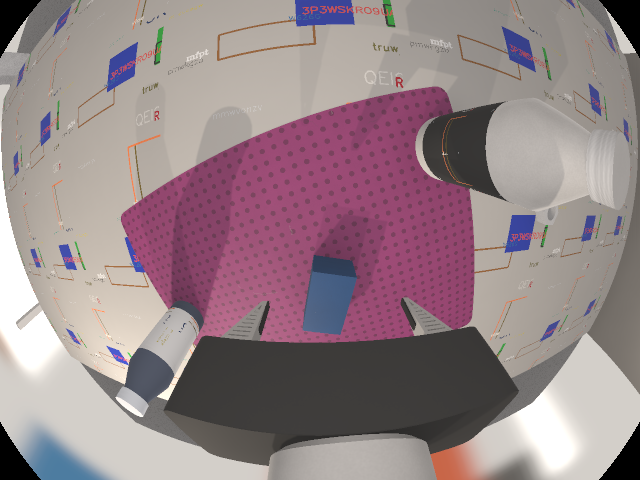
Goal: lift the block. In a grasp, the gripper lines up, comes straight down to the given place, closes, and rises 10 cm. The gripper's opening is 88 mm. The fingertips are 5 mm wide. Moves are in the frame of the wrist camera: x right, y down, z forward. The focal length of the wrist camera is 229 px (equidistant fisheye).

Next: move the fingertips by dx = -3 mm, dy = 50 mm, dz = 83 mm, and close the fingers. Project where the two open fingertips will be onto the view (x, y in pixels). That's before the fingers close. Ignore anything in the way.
(285, 327) and (368, 326)

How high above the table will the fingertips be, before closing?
13 mm

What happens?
The fingers miss it, and close on air.
